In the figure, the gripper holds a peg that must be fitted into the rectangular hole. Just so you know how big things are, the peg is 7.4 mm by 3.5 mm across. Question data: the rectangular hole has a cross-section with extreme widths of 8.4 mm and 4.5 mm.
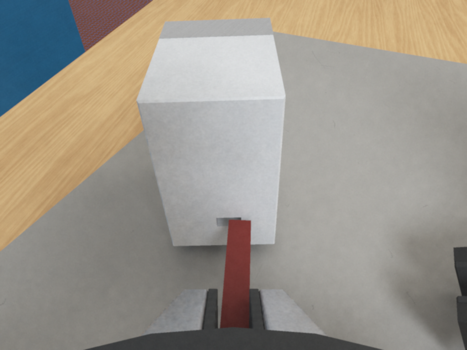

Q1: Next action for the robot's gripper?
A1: Tilt the peg's back end 3° right and 2° away from the camera, pivoting on its tip. Shift the peg 3.7 mm left and 0.9 mm away from the camera. Then slide it straight in.

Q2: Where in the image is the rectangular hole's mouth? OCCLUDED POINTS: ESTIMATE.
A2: (229, 221)

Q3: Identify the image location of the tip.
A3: (239, 223)

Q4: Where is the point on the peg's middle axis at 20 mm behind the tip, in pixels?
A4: (237, 275)

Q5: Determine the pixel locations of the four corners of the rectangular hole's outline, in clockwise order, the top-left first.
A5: (216, 217), (241, 217), (241, 225), (217, 226)

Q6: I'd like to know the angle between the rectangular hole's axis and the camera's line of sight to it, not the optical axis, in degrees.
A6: 51

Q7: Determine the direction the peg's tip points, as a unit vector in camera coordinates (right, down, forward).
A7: [0.05, -0.66, 0.75]

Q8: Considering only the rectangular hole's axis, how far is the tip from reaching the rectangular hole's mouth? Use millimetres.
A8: 1.4 mm

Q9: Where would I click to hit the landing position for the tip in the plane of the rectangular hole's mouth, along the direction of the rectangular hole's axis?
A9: (239, 220)
